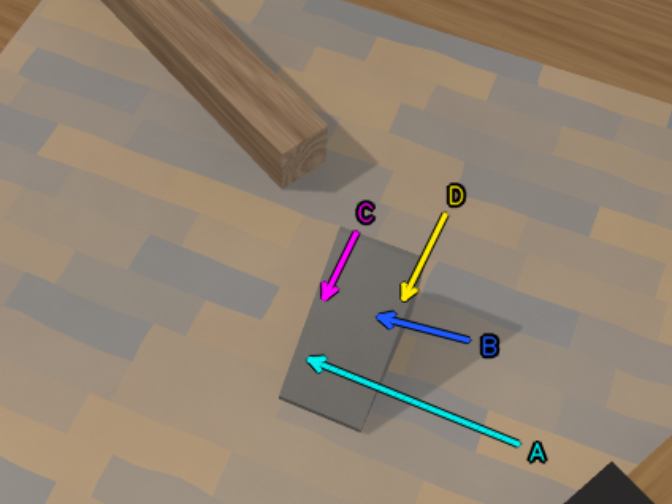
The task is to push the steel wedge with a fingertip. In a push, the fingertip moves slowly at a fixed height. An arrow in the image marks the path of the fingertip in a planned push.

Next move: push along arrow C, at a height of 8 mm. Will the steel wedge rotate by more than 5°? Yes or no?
Yes
